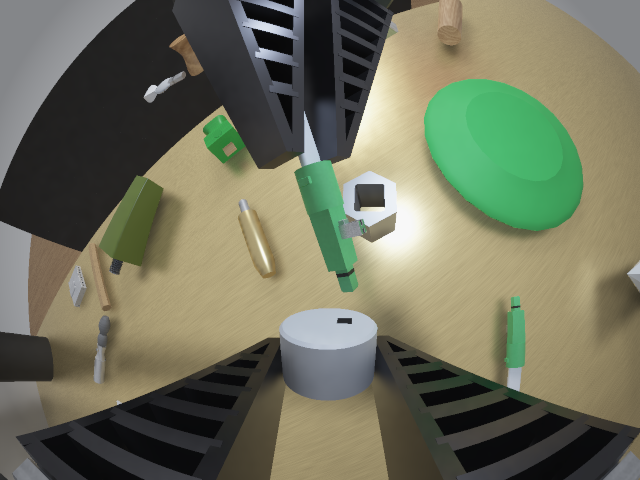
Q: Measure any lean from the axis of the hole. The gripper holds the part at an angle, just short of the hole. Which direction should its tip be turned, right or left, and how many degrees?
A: Left, 16 degrees
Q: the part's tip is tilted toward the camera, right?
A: no
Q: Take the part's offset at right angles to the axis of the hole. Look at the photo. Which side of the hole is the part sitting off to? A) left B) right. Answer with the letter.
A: B
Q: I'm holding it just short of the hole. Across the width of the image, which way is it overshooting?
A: To the right.
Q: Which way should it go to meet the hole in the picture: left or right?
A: Left
